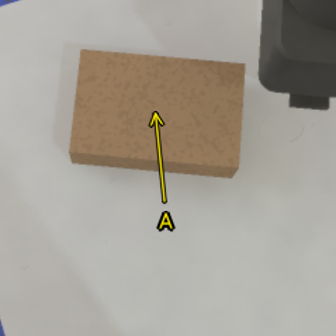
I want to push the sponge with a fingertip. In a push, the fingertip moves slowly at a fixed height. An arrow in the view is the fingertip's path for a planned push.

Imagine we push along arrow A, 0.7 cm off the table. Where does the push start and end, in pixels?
From (164, 201) to (155, 113)

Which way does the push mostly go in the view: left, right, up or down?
up

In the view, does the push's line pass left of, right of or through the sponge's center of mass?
Through it

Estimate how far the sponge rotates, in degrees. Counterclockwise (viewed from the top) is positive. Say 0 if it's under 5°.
0
